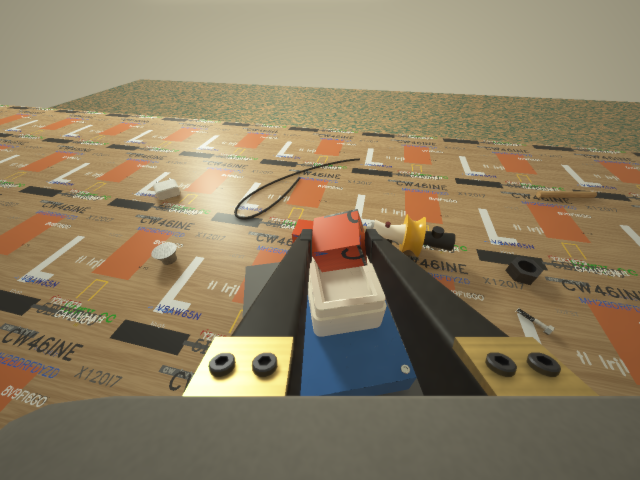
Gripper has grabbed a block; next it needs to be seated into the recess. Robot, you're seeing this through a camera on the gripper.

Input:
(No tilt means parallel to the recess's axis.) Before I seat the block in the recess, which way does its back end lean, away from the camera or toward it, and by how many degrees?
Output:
Toward the camera, by 7 degrees.

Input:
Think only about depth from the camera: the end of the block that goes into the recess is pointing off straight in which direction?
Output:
Away from the camera

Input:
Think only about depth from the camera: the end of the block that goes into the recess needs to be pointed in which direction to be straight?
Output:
Toward the camera

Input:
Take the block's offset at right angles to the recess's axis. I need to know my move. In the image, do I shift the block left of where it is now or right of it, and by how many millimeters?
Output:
Right of it, 1.4 mm

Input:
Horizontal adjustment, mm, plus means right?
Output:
1.4 mm

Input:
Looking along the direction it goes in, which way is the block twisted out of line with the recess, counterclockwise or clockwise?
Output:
It's twisted 13° clockwise out of line.

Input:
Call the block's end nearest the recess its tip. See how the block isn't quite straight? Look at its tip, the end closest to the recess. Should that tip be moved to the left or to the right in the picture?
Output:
Left

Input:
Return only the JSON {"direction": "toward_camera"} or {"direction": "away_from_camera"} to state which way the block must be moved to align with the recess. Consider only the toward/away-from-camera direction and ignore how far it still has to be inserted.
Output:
{"direction": "toward_camera"}

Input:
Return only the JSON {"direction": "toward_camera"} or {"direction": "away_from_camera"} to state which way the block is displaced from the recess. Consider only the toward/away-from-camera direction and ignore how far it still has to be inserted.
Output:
{"direction": "away_from_camera"}

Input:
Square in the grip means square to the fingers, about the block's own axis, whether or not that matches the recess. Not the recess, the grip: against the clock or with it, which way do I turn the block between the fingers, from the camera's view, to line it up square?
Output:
against

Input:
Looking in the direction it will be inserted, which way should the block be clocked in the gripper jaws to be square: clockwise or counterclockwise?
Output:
Counterclockwise

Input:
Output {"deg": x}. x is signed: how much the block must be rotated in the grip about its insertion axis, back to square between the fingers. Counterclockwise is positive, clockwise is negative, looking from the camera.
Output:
{"deg": 3}
